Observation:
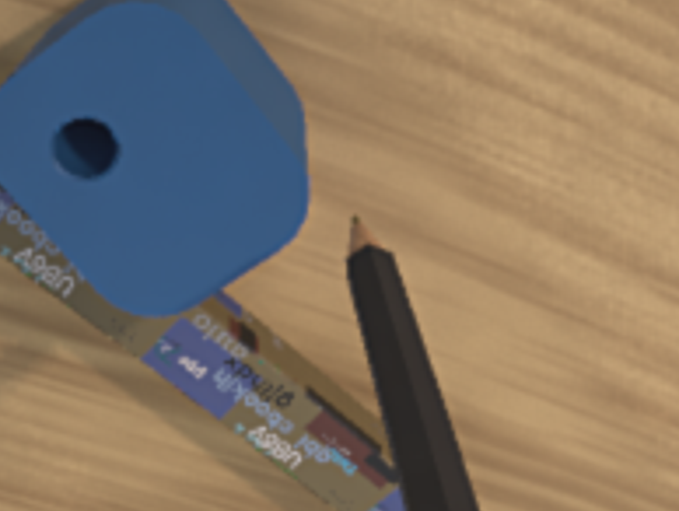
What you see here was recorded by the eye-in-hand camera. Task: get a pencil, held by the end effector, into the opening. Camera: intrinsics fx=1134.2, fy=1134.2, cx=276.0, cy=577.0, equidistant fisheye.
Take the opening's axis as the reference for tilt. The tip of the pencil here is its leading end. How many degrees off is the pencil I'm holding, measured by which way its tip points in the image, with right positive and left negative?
-4°
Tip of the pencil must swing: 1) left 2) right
2
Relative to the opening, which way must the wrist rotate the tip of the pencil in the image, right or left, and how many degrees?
Right, 4 degrees
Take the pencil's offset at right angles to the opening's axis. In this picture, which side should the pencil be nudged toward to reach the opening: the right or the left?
It should be nudged toward the left.
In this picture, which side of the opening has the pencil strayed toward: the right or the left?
It has strayed toward the right.
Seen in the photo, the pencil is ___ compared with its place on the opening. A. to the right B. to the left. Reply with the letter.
A
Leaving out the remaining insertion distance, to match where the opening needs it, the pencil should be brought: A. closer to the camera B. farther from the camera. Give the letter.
A
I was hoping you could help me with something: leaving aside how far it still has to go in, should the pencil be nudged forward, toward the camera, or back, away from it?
forward
